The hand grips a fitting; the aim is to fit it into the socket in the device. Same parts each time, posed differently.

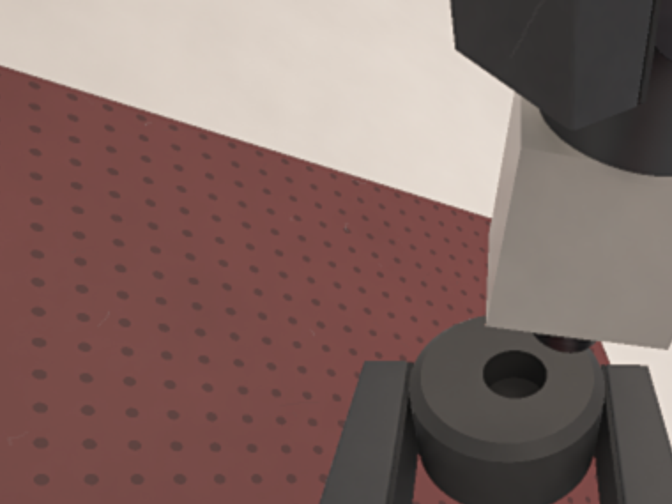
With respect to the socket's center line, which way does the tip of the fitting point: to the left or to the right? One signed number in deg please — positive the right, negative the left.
-9

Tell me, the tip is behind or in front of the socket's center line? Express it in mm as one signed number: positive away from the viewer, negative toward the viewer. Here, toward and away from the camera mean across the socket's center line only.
-6.4

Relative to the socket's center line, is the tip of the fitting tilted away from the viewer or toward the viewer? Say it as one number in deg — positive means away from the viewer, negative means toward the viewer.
0

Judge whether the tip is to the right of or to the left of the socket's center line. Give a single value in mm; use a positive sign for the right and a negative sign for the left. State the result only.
6.2

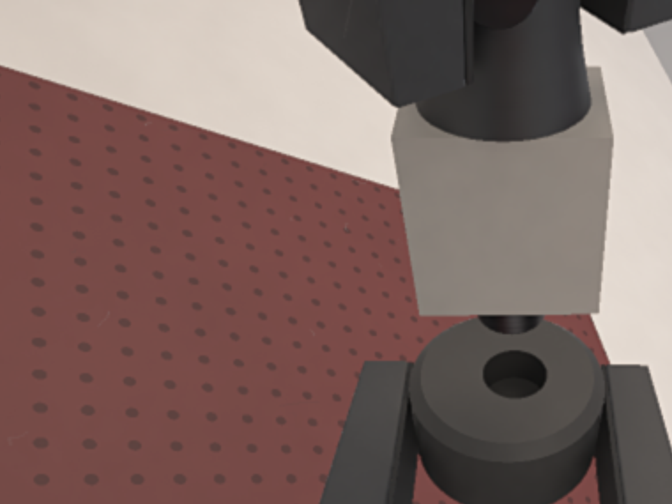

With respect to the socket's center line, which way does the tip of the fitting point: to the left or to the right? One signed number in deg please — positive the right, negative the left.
2

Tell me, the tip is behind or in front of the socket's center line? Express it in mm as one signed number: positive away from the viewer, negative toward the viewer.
-2.0

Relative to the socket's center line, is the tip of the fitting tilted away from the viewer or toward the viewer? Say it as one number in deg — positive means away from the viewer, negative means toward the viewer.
-3

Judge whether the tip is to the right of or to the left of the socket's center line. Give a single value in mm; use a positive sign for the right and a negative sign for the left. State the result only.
-0.6

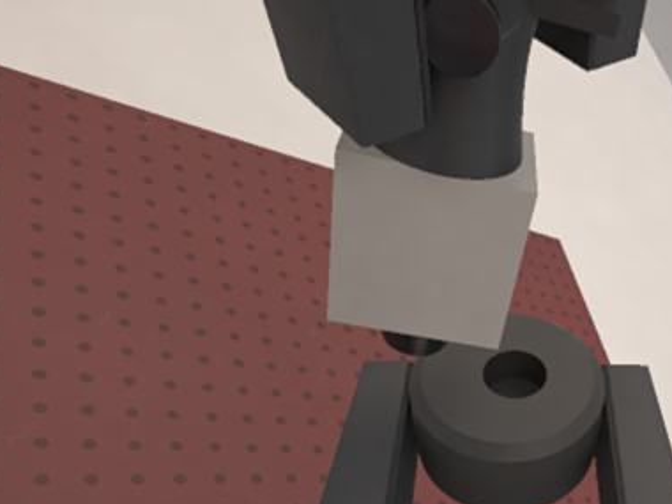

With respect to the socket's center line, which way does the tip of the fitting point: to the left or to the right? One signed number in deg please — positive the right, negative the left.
-12

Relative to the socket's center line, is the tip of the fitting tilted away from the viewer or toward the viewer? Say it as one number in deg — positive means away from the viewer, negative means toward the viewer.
-7

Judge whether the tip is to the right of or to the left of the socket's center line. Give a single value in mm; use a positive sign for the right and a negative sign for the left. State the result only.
-14.0

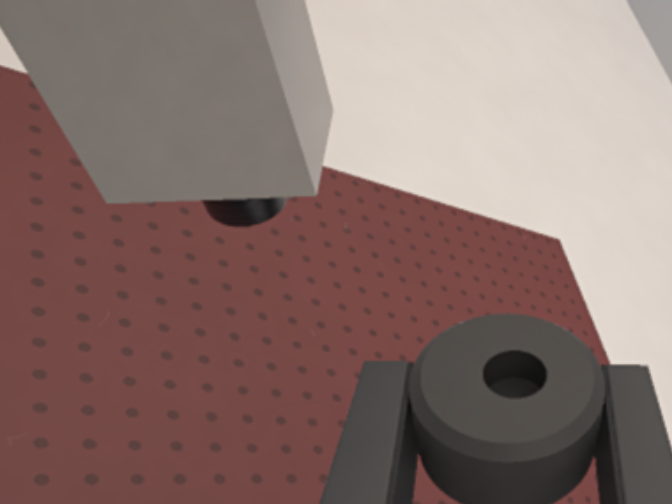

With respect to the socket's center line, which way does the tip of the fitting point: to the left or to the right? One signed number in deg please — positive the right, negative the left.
3

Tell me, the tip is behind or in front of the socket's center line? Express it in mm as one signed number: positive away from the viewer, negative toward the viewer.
7.5

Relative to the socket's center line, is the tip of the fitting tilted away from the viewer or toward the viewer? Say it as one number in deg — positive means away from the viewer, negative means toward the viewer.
1

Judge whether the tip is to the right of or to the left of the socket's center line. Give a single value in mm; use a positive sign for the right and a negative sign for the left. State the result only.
-30.4

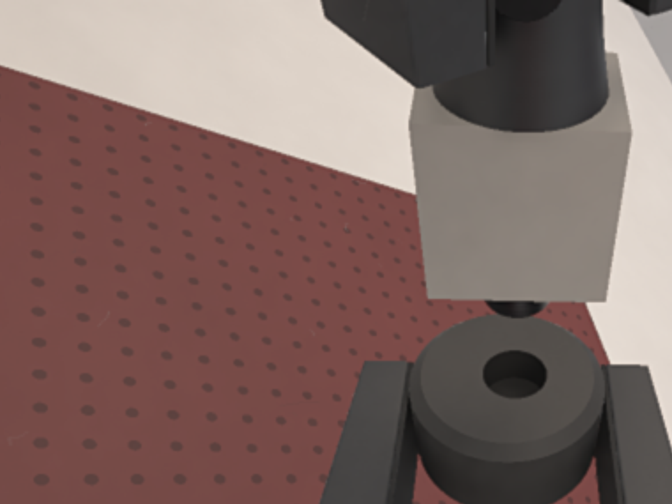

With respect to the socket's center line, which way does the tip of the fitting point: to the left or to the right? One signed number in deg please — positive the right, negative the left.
0

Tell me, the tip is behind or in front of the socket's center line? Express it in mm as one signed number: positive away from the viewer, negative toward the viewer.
0.0

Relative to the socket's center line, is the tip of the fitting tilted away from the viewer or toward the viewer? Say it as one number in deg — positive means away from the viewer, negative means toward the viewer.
0

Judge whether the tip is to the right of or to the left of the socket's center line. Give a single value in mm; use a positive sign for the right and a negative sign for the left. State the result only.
0.0

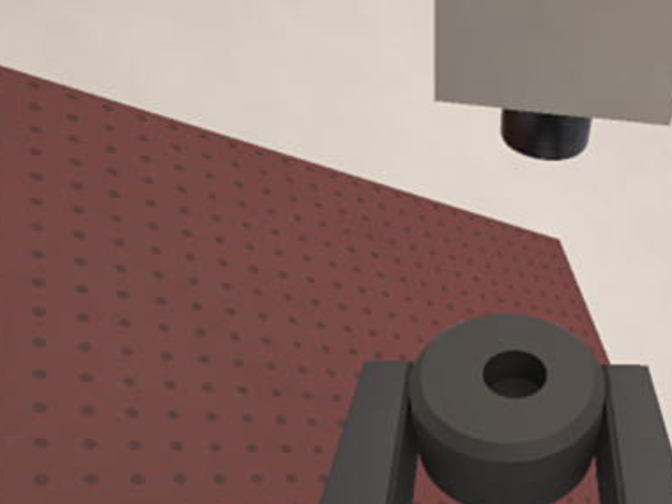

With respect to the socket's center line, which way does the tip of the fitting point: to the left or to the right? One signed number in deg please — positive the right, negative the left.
-4

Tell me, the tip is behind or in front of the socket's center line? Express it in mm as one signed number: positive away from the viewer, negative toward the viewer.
-2.9

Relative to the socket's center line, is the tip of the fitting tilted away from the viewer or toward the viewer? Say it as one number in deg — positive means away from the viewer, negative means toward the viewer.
-4

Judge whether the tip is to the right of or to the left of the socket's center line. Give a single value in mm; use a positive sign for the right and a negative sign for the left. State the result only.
2.5

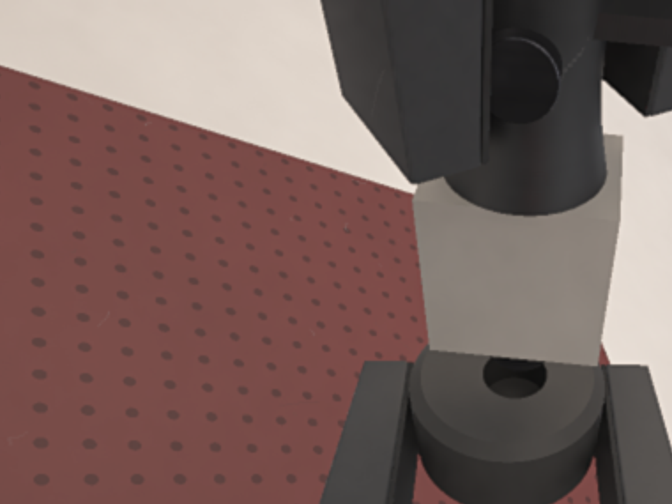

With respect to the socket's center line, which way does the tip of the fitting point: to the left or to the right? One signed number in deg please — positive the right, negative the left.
0

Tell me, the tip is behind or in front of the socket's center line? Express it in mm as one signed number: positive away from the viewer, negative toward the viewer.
-2.2

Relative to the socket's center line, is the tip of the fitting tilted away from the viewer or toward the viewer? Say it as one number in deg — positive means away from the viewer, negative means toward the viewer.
0

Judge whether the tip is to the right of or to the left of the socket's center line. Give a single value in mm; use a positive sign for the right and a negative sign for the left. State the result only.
0.6
